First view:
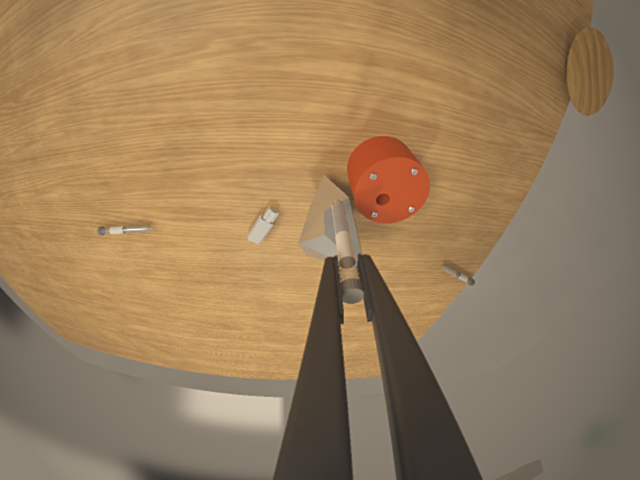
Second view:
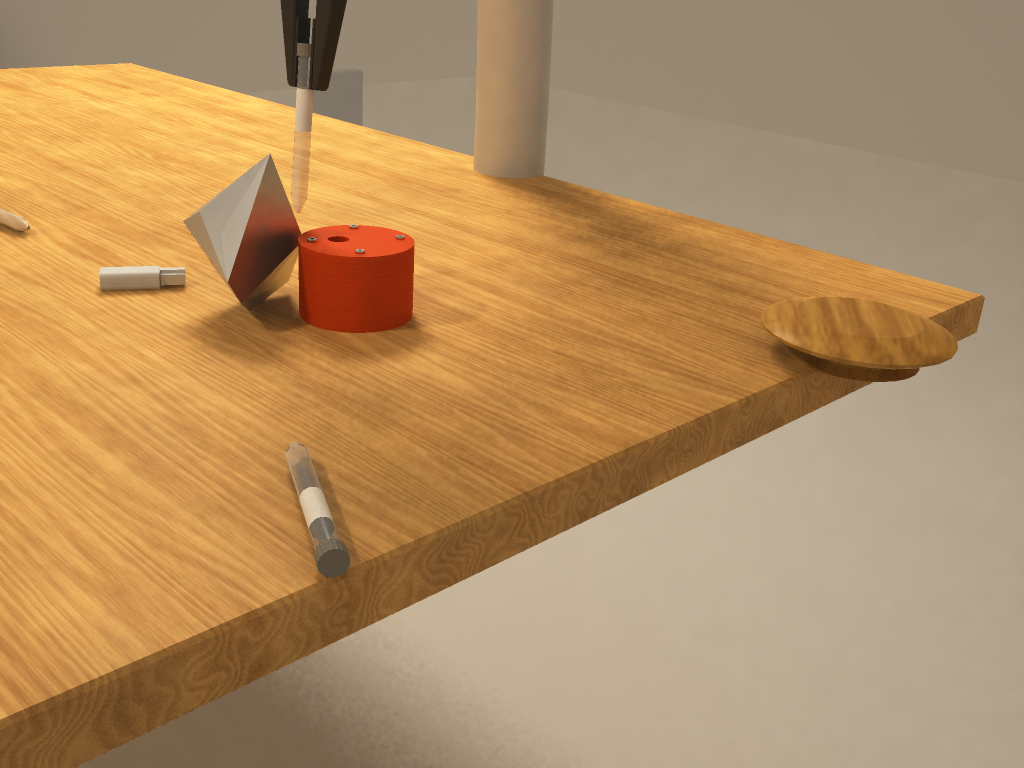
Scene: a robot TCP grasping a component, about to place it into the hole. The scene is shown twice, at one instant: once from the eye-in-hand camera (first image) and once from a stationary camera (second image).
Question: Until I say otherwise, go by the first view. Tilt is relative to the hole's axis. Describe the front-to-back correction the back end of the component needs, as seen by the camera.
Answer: Leaning away from the camera

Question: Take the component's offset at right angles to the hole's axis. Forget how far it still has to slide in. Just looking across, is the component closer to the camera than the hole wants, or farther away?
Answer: closer

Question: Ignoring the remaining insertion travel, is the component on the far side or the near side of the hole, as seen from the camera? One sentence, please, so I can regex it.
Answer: It is on the near side.
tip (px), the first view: x=336, y=200
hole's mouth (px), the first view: x=382, y=199
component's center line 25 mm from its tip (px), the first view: x=339, y=217
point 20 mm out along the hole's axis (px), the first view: x=388, y=214
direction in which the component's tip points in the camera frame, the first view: [-0.02, -0.61, 0.79]
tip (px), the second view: x=298, y=212
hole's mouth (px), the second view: x=338, y=239
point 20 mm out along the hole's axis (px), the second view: x=338, y=205
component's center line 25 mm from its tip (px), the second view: x=300, y=170
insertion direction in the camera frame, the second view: [-0.06, 0.92, 0.39]
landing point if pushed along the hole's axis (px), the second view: x=298, y=223
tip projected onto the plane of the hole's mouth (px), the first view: x=336, y=195

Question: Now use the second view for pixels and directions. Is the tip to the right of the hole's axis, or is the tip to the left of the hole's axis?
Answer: left

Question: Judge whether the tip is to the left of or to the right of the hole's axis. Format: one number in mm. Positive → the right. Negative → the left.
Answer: -23.7

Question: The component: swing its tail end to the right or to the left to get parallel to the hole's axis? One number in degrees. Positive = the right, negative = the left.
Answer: -4

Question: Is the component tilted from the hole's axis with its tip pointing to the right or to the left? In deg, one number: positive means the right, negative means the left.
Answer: -4
